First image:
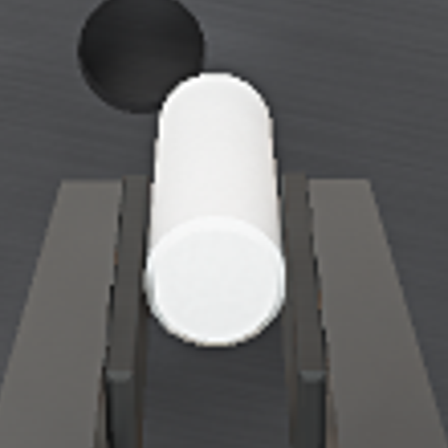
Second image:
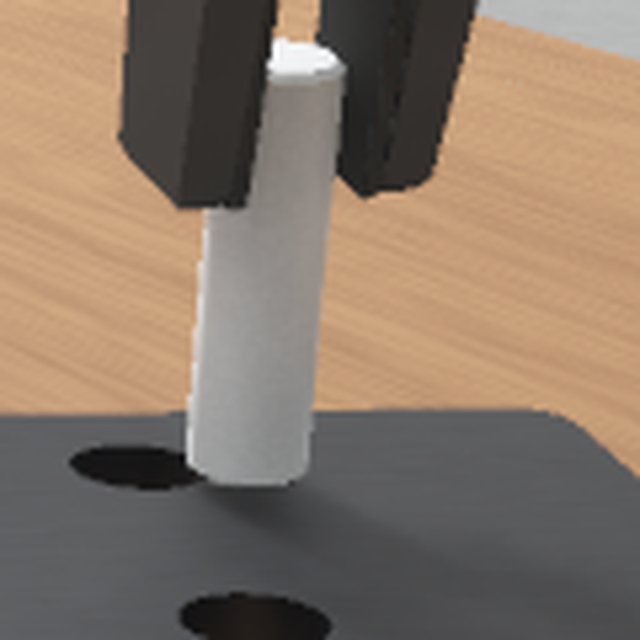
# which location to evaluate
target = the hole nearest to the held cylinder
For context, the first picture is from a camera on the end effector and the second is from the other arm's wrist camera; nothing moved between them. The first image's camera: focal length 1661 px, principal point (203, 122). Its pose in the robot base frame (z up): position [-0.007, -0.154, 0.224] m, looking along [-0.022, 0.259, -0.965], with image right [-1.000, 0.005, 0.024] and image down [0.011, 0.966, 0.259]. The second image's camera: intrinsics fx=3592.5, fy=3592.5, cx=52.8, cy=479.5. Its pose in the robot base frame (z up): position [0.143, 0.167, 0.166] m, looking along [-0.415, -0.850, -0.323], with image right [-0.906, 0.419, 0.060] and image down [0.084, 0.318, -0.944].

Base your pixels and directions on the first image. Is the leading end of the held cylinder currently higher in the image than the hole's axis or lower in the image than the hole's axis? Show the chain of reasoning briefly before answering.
Tip at (214, 125), hole at (141, 52)
Gap along the axis ≈ 1.7 mm
Pushed straight in, it lands at (214, 120)
Its miss has a component of 69.0 px down in the image
Scale that way ≈ 9.48 px/mm
Offset = 69.0 / 9.48 = 7.3 mm
Final answer: lower

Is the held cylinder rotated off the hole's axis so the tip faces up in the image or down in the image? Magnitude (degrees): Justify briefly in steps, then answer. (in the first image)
Tip at (214, 125)
30 mm back along its center line: (215, 238)
If it were straight, that would be at (225, 217)
The difference has a component of 21.5 px down in the image
At about 11.19 px/mm, that's 21.5 / 11.19 = 1.9 mm
Its rear end leans asin(1.9 / 30) = 4° that way, so its tip points up in the image
Final answer: 4 degrees up

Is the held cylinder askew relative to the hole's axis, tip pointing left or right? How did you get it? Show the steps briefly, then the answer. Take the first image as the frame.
Tip at (214, 125)
30 mm back along its center line: (215, 238)
If it were straight, that would be at (225, 217)
The difference has a component of 10.4 px left
At about 11.78 px/mm, that's 10.4 / 11.78 = 0.9 mm
Its rear end leans asin(0.9 / 30) = 2° that way, so its tip points right
Final answer: right
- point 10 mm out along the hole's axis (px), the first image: (140, 75)
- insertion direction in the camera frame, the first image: [-0.02, -0.26, 0.97]
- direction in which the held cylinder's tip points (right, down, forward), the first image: [0.01, -0.32, 0.95]
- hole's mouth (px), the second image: (139, 467)
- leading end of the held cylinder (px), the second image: (245, 468)
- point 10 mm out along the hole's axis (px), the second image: (146, 365)
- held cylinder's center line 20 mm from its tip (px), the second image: (263, 265)
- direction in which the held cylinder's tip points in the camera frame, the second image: [-0.06, 0.92, 0.39]
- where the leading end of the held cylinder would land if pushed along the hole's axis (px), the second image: (244, 485)
